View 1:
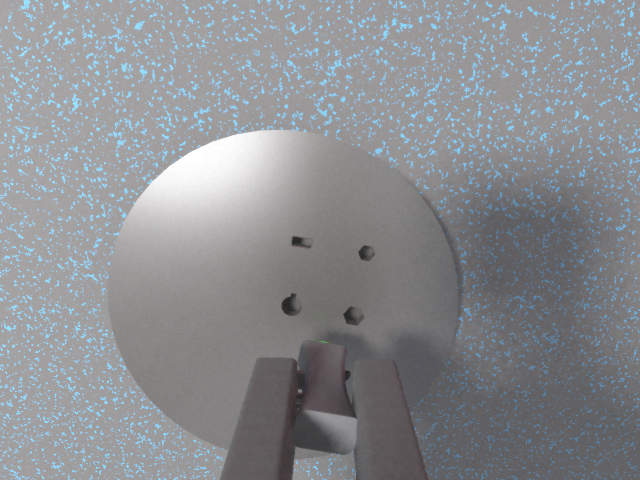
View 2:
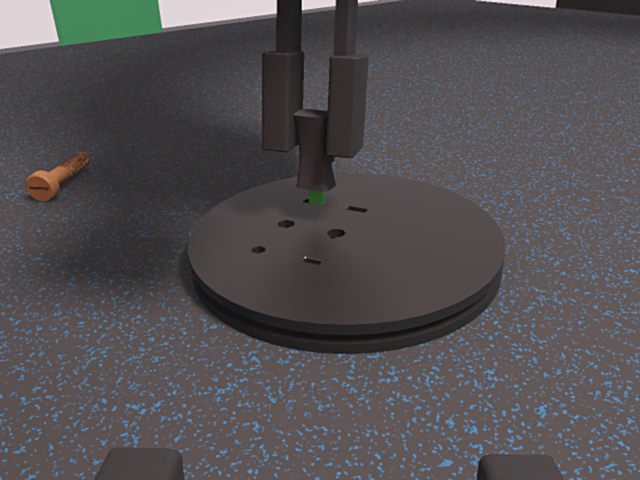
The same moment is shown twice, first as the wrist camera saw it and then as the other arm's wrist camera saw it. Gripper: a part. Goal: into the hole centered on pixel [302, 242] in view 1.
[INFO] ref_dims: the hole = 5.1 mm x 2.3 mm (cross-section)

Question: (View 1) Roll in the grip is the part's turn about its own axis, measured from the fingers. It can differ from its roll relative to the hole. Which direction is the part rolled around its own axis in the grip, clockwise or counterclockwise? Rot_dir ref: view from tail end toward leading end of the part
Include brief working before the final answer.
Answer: Across its leading end, its midline runs from (312, 342) to (330, 345)
Square in the fingers, that would run from (312, 344) to (330, 344)
So it's rolled about 12° clockwise
Answer: clockwise
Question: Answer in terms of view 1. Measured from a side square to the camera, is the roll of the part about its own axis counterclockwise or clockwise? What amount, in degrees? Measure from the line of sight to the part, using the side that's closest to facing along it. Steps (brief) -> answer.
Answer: Across its leading end, its midline runs from (312, 342) to (330, 345)
Square to the camera, that would run from (312, 344) to (330, 343)
So it's rolled about 15° clockwise
Answer: clockwise, 15°
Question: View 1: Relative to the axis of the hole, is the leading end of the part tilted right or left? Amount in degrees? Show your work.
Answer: Leading end at (321, 344)
20 mm back along its center line: (324, 399)
If it were straight, that would be at (322, 396)
The difference has a component of 2.1 px right
At about 5.13 px/mm, that's 2.1 / 5.13 = 0.4 mm
Its tail end leans asin(0.4 / 20) = 1° that way, so its leading end points left
Answer: left, 1°
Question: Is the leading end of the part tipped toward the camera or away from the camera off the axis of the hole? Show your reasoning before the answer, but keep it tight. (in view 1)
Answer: Leading end at (321, 344)
20 mm back along its center line: (324, 399)
If it were straight, that would be at (322, 396)
The difference has a component of 2.9 px away from the camera
At about 4.54 px/mm, that's 2.9 / 4.54 = 0.6 mm
Its tail end leans asin(0.6 / 20) = 2° that way, so its leading end points toward the camera
Answer: toward
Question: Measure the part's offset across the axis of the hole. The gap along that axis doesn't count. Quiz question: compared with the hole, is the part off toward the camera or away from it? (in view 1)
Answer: Away from it
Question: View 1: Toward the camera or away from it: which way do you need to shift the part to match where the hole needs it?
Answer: Toward
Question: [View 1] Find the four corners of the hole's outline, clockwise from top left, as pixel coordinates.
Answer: (292, 236), (312, 239), (311, 248), (291, 245)
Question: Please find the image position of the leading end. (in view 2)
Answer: (316, 203)
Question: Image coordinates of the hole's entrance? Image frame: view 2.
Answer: (311, 260)
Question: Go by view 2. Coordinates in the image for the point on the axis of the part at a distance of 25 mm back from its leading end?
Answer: (313, 123)
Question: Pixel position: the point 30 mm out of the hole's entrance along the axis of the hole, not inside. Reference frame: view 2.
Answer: (308, 157)
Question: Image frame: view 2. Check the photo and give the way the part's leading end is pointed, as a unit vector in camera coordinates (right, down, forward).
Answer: [0.03, 0.89, 0.44]
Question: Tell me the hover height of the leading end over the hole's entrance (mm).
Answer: 5.5 mm
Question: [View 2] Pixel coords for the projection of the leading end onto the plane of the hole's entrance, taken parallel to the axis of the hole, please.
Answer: (317, 219)
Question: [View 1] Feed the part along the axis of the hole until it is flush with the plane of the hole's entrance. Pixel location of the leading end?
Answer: (321, 333)
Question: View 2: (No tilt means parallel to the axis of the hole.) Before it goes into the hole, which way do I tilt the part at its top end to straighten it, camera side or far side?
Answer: Camera side
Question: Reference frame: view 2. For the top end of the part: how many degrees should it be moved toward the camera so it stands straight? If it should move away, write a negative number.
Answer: +2°
